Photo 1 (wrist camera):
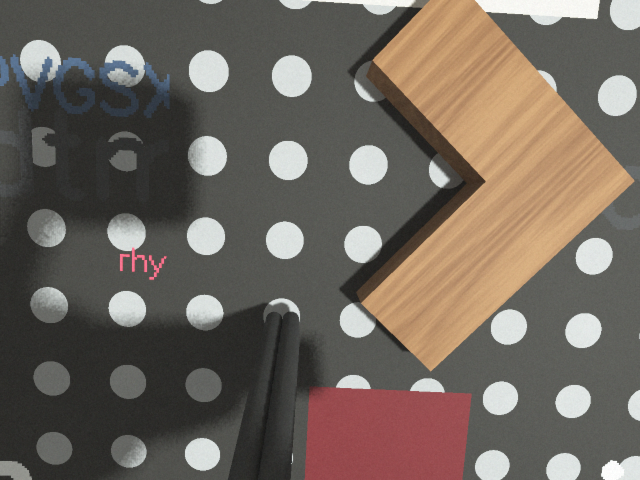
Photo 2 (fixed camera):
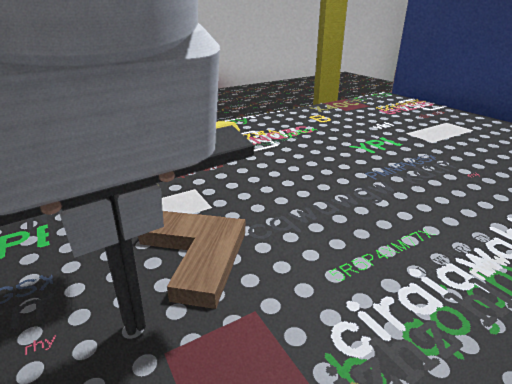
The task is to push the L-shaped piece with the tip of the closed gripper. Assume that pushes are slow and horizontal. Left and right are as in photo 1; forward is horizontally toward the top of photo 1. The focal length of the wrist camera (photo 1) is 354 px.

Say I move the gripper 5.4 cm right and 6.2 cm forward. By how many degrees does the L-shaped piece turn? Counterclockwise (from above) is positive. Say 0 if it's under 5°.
-24

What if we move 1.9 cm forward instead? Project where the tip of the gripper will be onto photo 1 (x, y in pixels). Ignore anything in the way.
(282, 261)
